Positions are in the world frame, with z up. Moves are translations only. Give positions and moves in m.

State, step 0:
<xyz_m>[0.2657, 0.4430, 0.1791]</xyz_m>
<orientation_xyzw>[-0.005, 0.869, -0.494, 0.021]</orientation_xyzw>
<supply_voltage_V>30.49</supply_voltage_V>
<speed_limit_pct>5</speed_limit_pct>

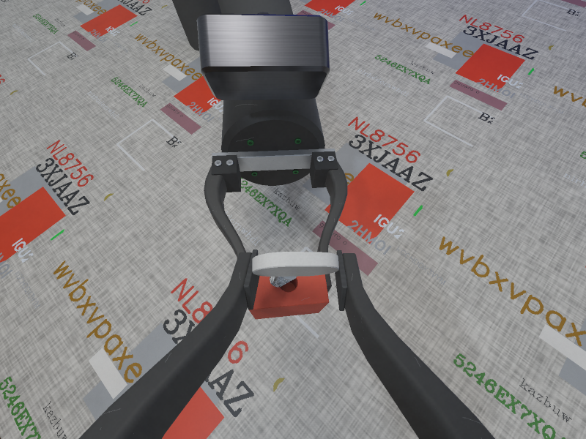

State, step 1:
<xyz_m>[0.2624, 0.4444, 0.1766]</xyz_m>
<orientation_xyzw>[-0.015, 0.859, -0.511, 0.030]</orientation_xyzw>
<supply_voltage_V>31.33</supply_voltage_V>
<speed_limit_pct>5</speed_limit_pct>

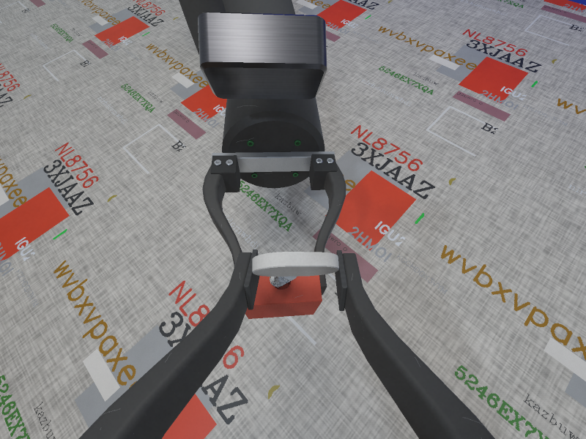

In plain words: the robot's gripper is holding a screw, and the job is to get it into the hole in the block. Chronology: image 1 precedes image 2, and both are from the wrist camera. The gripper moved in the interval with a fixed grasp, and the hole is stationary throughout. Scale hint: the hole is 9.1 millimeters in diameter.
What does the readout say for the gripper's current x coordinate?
0.2624 m
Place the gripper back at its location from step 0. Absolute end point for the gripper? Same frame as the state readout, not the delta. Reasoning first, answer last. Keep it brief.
Now at [0.2624, 0.4444, 0.1766]
Move by [0.0033, -0.0014, 0.0025]
x: 0.2624 + 0.0033 = 0.2657
y: 0.4444 - 0.0014 = 0.4430
z: 0.1766 + 0.0025 = 0.1791
So: [0.2657, 0.4430, 0.1791]
